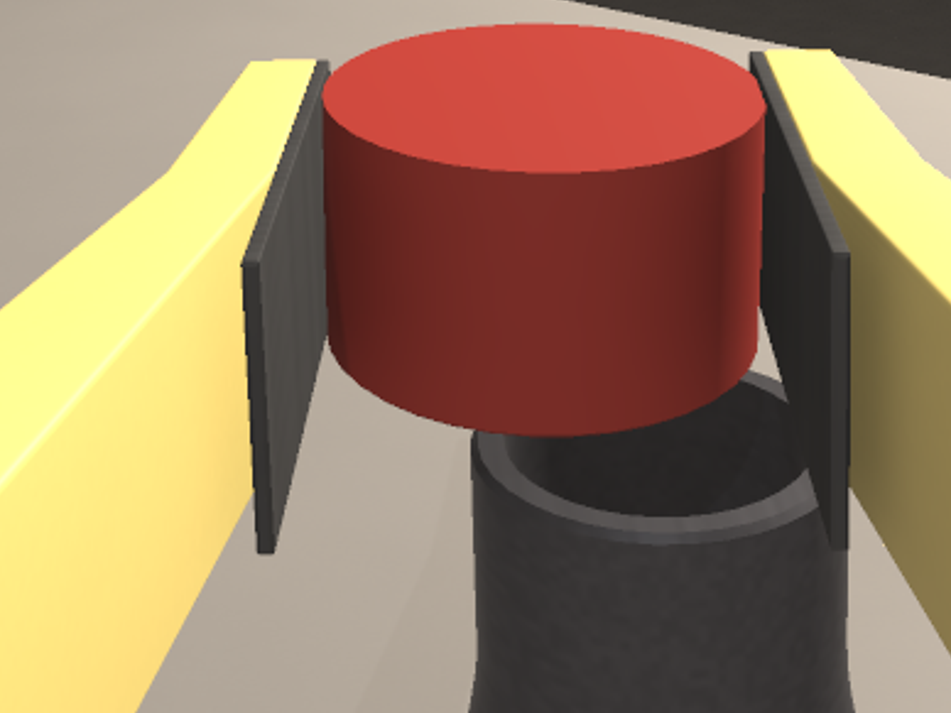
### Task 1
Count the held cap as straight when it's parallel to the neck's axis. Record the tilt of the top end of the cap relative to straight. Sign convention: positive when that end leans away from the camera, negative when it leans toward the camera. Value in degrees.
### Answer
-2°

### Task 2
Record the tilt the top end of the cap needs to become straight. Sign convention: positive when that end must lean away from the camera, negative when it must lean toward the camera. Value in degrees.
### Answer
2°

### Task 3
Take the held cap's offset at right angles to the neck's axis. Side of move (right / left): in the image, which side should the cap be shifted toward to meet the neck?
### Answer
Right

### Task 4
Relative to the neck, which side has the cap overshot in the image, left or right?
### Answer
Left

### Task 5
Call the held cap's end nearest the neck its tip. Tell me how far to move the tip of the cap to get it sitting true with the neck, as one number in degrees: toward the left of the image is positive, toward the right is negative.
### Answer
-2°

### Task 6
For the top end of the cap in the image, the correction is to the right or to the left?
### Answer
left

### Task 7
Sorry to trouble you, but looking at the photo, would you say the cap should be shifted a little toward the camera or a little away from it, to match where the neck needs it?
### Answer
away
